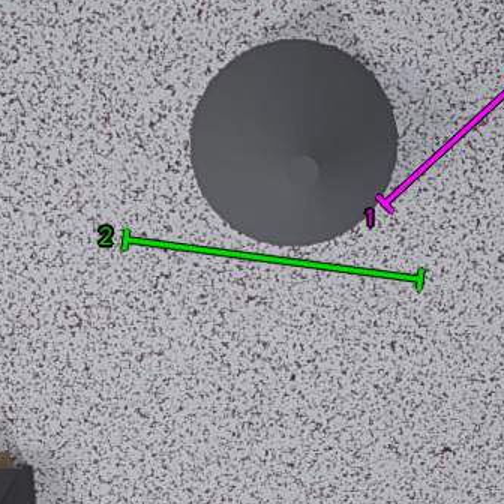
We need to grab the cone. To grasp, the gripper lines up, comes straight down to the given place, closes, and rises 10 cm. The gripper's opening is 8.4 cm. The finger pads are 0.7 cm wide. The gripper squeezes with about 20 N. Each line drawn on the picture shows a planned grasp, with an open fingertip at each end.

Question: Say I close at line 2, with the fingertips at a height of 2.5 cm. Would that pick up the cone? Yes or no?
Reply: No
